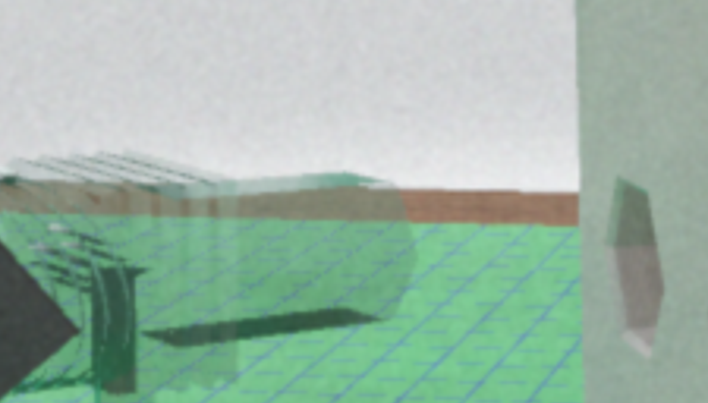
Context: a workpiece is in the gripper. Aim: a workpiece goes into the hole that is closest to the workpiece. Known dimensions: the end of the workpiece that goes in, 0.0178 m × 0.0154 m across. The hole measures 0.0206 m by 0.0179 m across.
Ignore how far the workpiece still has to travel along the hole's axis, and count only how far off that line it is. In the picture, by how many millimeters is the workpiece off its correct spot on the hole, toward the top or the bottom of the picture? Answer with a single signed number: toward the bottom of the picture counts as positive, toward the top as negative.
-4.9 mm

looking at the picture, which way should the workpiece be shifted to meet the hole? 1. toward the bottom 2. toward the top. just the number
1

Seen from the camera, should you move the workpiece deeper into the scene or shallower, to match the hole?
Deeper

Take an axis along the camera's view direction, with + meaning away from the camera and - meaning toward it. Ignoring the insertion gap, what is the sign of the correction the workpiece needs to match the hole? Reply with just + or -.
+

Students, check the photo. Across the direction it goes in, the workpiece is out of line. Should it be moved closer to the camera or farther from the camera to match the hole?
Farther

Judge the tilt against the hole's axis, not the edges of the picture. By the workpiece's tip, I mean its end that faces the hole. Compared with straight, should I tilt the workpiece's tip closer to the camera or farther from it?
Closer to the camera.

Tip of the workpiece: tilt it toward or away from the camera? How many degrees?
Toward, 24°

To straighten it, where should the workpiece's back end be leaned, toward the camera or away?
It should be leaned away from the camera.
